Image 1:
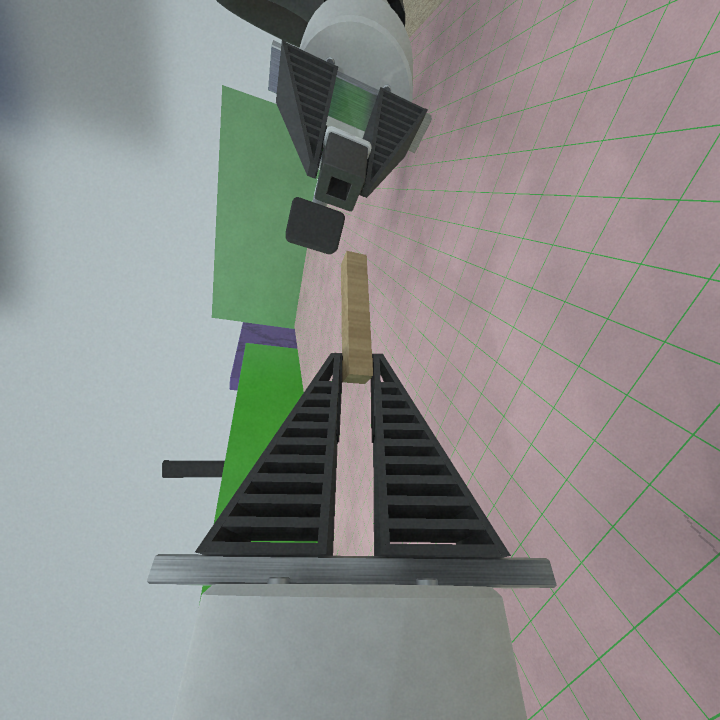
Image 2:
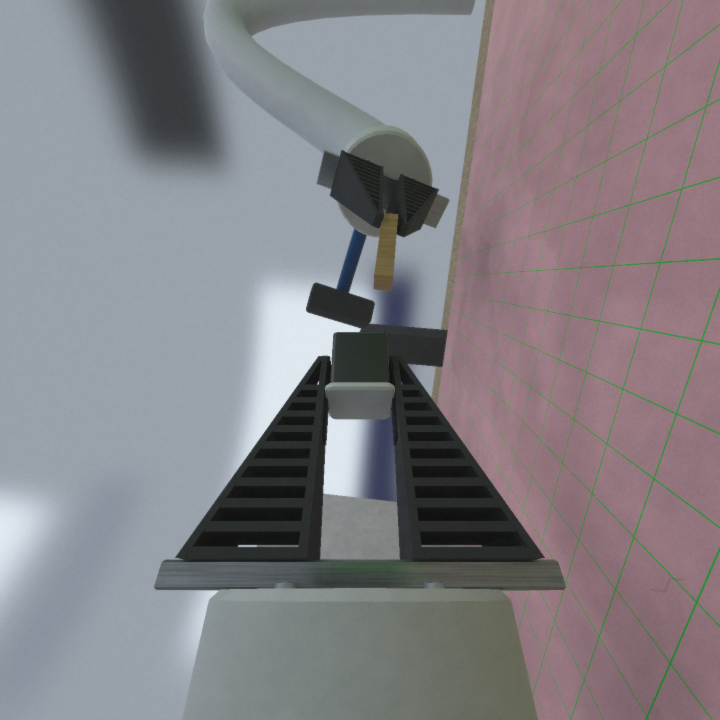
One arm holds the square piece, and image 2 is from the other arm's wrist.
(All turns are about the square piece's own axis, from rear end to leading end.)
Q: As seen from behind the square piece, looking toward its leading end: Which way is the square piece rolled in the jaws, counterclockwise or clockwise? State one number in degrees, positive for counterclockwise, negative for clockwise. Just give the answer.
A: -18
